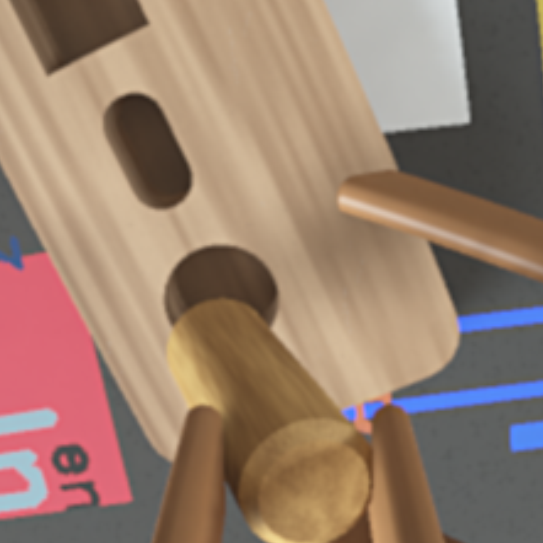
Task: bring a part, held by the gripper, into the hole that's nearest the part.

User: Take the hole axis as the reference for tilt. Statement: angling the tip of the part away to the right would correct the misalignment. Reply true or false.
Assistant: true
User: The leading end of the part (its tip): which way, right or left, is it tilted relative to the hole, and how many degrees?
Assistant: Left, 17°
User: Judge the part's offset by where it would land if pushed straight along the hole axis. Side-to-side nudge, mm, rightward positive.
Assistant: -1.2 mm
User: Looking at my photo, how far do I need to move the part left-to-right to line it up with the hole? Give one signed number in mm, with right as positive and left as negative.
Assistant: -1.2 mm
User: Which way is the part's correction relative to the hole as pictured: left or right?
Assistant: Left
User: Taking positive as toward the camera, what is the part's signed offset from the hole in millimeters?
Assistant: -4.0 mm
